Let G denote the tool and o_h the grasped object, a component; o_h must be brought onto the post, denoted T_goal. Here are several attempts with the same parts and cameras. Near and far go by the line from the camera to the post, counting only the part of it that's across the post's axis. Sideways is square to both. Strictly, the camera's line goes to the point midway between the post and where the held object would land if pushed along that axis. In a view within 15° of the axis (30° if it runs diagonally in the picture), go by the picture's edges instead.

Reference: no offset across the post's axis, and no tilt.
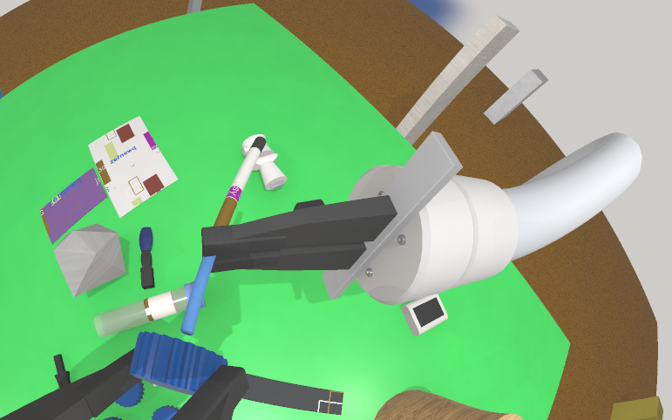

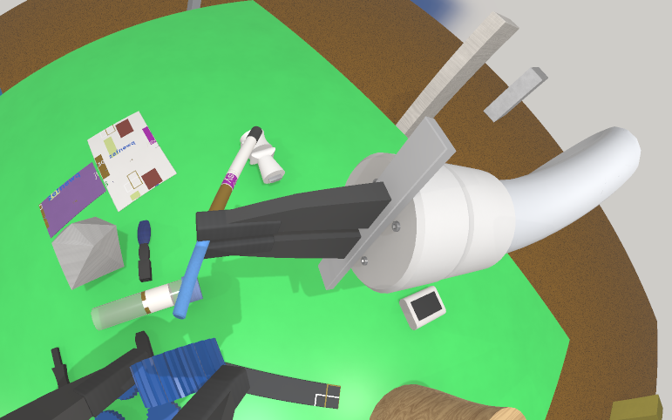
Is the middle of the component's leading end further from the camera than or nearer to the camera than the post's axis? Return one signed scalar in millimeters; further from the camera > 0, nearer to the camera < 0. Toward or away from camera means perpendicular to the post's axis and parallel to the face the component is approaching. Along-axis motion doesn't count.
1.2

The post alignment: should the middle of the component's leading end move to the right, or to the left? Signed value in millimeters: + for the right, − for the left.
-1.0

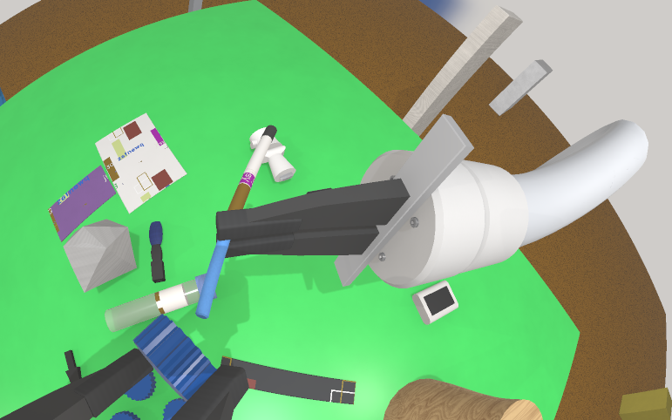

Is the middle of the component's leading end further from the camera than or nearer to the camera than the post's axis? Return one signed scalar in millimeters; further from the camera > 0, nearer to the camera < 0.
3.4

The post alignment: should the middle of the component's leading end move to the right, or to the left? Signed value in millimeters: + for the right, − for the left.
0.7

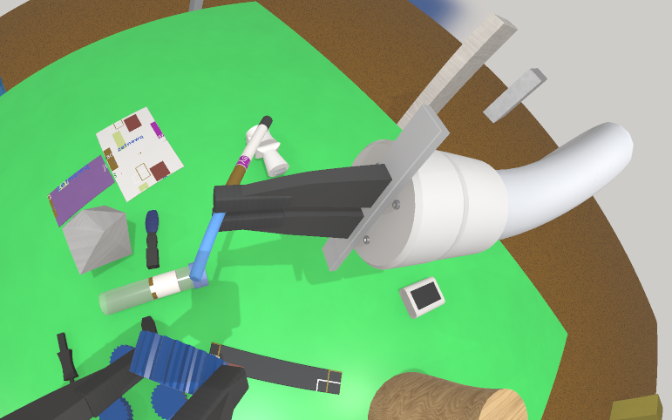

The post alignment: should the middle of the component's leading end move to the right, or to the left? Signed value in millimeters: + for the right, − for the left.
-3.2

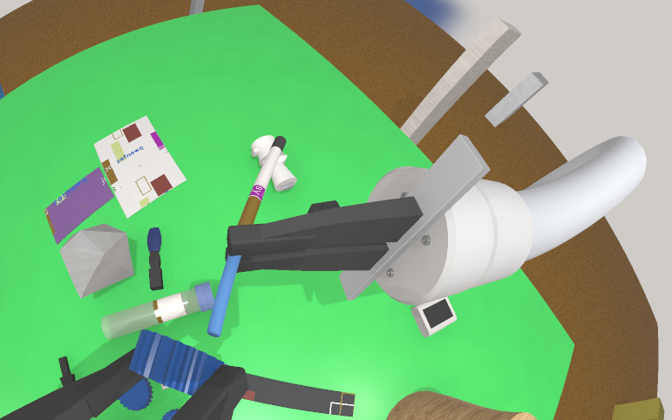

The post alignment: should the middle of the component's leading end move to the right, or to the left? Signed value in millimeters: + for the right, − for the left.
8.9

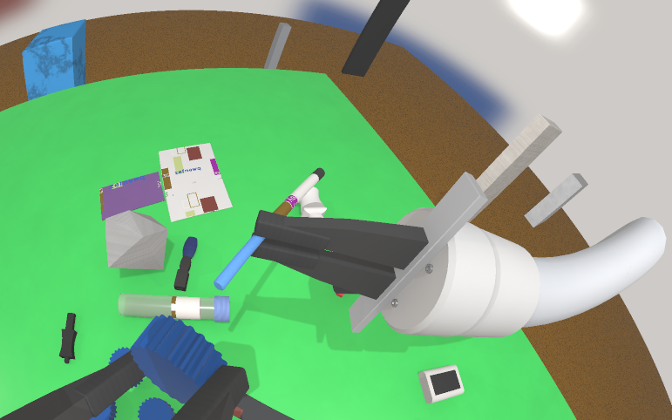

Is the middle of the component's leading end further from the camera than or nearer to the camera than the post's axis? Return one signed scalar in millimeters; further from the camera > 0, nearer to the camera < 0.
4.9

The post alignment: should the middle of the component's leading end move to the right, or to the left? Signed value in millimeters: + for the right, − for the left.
-5.1

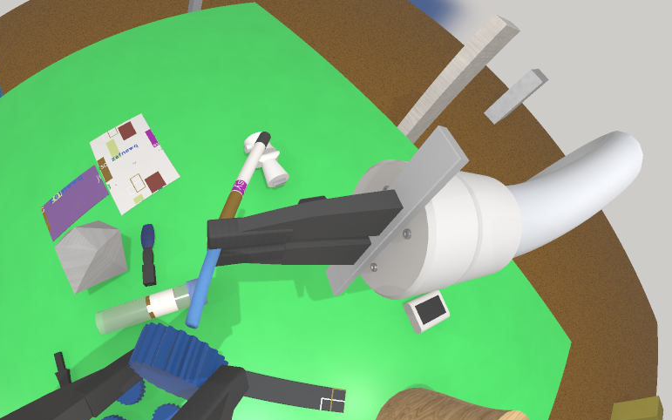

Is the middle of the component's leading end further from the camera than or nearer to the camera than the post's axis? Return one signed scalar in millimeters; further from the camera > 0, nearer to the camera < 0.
3.6

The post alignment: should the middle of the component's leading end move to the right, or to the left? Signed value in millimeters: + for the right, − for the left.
0.2

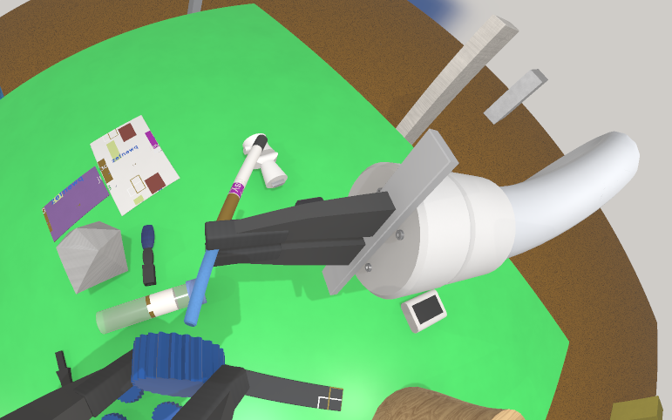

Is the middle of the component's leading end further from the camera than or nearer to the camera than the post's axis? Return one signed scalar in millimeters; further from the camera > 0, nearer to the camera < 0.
-0.4

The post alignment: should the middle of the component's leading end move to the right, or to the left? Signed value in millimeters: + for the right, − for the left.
1.7
